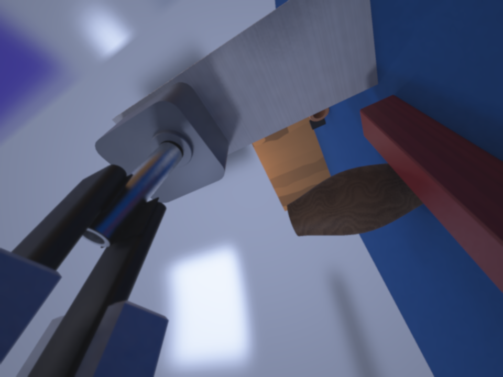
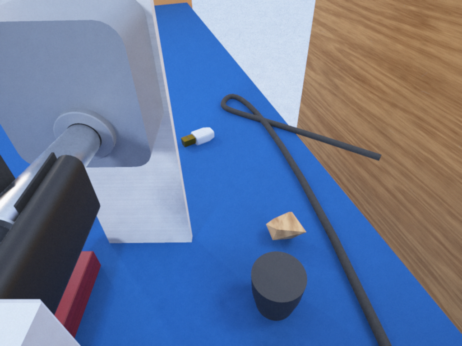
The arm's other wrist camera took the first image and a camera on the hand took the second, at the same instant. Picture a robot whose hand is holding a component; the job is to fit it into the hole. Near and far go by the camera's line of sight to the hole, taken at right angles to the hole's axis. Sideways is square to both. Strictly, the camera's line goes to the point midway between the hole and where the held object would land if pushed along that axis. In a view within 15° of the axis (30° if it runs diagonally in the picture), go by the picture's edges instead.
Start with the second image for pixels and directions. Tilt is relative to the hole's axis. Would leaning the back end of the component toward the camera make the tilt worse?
Yes
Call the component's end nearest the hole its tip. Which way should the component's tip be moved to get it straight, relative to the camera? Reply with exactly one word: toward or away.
toward
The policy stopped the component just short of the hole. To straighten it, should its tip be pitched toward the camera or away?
Its tip should be pitched toward the camera.
